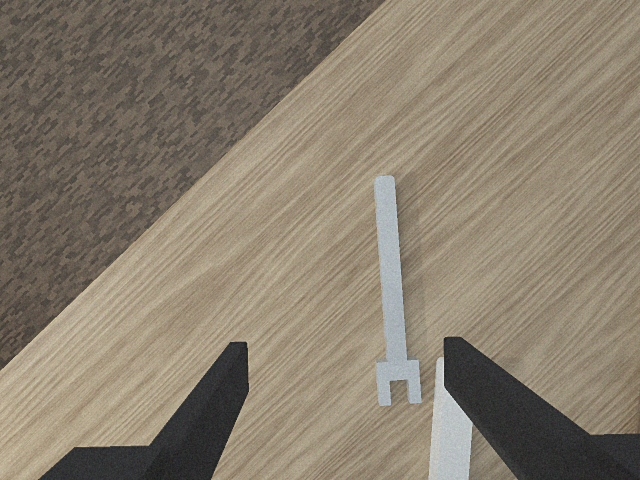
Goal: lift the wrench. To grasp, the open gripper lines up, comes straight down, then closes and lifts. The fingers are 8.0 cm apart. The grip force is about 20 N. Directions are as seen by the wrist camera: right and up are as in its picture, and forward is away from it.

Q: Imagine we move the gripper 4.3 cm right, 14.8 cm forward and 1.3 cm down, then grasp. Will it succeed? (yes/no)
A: no

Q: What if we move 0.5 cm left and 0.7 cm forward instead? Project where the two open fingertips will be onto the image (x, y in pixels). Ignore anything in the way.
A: [241, 361] and [427, 357]

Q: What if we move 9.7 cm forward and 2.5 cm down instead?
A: [276, 354] and [395, 351]

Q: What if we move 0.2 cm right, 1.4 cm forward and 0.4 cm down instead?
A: [259, 364] and [437, 360]

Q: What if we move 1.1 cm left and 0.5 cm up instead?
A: [222, 355] and [417, 350]

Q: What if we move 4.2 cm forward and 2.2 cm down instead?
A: [264, 381] and [416, 377]

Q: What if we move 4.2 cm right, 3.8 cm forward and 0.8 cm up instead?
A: [345, 326] and [500, 322]

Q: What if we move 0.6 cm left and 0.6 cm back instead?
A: [229, 371] and [432, 367]

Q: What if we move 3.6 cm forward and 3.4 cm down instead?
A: [262, 409] and [419, 405]
